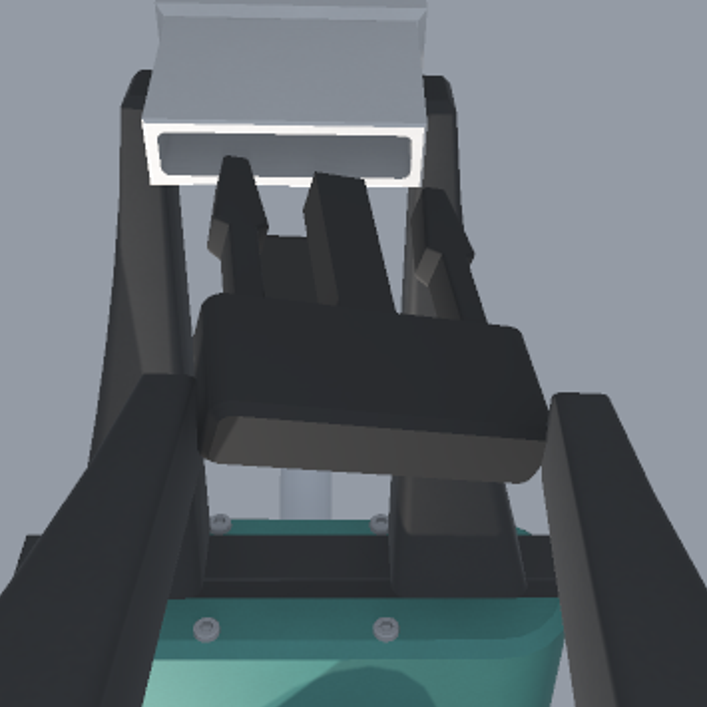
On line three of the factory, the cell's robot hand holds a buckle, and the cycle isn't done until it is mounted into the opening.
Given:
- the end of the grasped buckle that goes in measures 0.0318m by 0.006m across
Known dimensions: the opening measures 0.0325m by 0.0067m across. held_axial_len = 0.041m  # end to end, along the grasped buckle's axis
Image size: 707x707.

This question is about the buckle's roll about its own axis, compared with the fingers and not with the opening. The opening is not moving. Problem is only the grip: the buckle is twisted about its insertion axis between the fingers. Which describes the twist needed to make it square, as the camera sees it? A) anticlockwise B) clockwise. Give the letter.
A
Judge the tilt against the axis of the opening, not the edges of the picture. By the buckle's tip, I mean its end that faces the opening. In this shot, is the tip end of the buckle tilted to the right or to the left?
It's tilted to the left.
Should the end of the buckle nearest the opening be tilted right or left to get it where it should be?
right
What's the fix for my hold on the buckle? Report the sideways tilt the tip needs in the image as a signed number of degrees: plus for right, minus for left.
7°
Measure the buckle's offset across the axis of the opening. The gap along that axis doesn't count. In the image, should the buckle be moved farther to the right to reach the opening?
No
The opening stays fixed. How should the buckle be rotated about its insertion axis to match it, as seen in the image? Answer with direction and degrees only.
counterclockwise 15 degrees
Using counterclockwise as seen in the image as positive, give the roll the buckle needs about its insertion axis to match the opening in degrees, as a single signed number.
15
